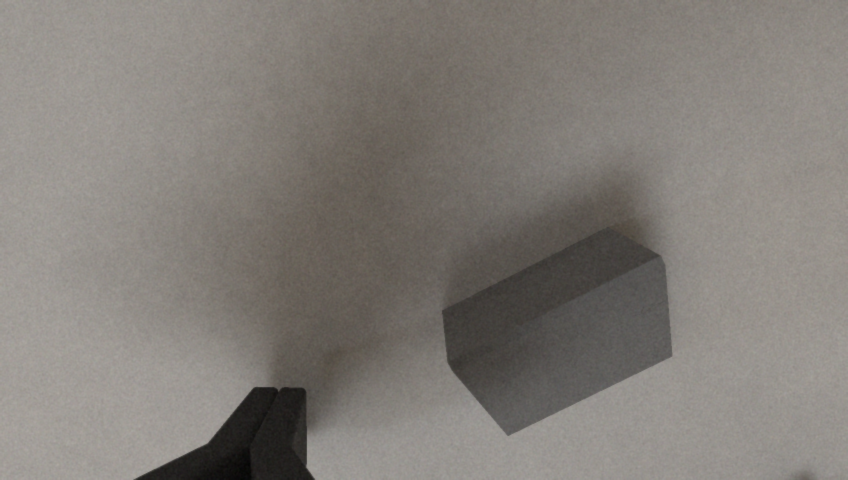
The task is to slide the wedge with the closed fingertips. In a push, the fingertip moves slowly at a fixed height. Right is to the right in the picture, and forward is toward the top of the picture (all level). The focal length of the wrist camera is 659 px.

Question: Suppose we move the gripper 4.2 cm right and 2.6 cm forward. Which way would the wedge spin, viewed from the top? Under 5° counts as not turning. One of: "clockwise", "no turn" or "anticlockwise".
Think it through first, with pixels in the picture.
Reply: The push goes from (279, 427) to (459, 320).
In the picture, it goes mostly right.
The center of mass is at (557, 329). Projected to the push's height, it's at (554, 325).
The push's line passes above the center of mass.
Pushing right, above the center of mass, turns it clockwise.
Answer: clockwise
